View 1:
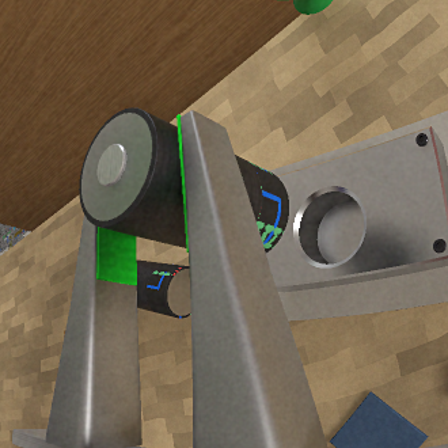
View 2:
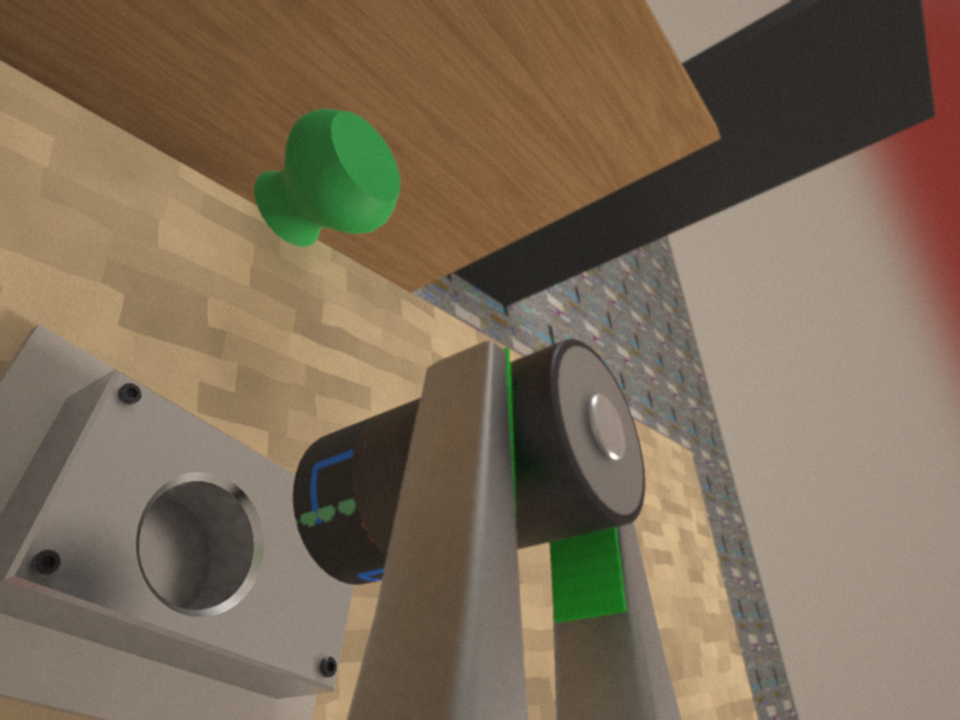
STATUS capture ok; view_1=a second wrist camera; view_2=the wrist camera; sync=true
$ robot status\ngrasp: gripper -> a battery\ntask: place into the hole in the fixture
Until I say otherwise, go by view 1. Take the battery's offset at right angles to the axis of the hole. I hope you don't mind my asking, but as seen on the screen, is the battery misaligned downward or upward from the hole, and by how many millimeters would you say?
Downward, 6 mm
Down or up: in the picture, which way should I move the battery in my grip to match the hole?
up
